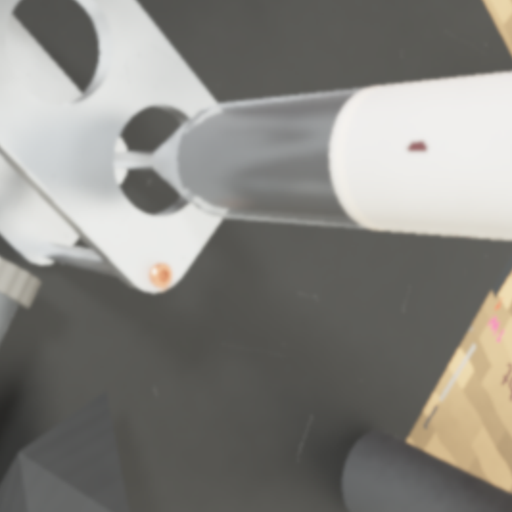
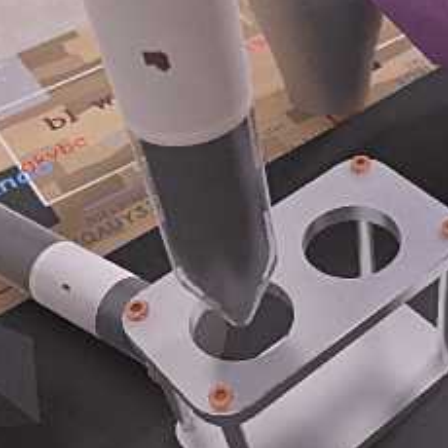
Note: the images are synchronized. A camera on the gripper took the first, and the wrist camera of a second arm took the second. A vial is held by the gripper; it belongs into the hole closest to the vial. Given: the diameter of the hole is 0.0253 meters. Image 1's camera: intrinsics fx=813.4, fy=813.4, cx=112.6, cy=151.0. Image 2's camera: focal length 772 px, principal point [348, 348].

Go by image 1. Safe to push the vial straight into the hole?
Yes. It's lined up and straight, so push it straight in.
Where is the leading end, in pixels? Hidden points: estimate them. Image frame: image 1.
[162, 161]
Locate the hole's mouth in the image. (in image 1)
[161, 160]
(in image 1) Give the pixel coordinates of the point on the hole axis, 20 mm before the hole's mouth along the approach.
[219, 161]
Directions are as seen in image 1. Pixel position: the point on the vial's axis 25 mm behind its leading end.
[236, 160]
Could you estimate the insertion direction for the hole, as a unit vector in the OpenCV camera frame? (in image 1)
[-0.54, 0.00, 0.84]
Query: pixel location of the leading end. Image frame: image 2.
[240, 317]
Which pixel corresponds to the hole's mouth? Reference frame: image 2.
[241, 317]
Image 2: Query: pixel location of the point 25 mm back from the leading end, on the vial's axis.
[222, 243]
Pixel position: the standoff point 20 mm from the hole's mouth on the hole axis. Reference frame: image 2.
[225, 260]
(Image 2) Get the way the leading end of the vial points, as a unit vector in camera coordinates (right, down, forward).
[0.04, 0.59, 0.81]
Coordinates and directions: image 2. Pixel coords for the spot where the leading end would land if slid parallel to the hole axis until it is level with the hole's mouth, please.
[240, 317]
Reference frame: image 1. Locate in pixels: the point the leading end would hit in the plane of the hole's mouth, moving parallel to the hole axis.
[162, 161]
